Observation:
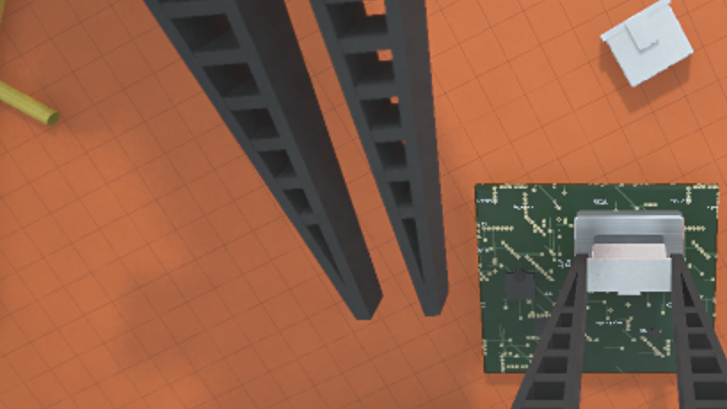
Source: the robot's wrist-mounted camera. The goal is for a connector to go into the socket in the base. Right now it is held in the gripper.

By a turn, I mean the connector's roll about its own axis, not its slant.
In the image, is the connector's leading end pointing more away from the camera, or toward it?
away

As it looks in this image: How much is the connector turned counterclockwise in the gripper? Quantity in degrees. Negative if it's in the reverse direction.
0.0
